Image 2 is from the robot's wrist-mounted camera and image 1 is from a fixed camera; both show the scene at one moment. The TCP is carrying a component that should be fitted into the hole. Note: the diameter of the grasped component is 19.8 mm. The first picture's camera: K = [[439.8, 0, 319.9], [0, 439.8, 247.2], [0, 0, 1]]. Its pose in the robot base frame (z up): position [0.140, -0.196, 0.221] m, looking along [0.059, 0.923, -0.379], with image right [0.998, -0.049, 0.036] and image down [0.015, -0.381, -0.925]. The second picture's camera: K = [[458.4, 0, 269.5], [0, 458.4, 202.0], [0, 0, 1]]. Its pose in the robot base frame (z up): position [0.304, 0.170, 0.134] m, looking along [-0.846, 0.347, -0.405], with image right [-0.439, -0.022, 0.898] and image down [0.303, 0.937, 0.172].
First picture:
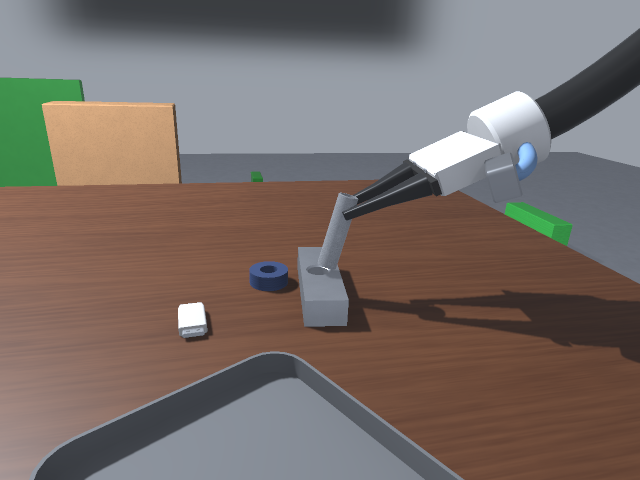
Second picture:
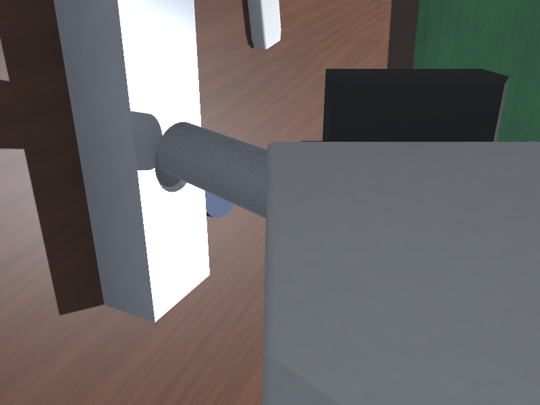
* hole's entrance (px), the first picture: (318, 269)
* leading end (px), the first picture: (326, 265)
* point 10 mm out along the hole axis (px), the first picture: (318, 260)
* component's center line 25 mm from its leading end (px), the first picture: (334, 242)
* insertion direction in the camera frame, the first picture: [-0.04, 0.92, 0.38]
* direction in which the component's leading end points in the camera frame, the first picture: [-0.28, 0.92, 0.27]
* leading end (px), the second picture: (180, 149)
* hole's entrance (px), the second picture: (176, 159)
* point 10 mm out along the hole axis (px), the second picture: (197, 163)
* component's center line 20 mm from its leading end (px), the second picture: (218, 164)
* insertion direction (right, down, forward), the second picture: [-0.90, -0.17, 0.41]
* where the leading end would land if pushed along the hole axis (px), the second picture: (161, 146)
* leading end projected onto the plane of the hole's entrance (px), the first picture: (326, 272)
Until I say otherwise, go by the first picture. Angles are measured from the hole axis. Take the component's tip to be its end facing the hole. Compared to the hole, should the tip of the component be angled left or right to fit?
Right.
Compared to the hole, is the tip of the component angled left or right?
Left.
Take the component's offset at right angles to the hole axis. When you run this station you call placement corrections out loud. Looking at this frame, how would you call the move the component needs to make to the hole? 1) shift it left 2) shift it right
1
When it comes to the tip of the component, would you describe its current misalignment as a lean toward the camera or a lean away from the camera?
Toward
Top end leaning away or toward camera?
away
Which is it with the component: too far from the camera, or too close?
Too close to the camera, 6.4 mm.
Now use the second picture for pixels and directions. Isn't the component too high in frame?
Yes
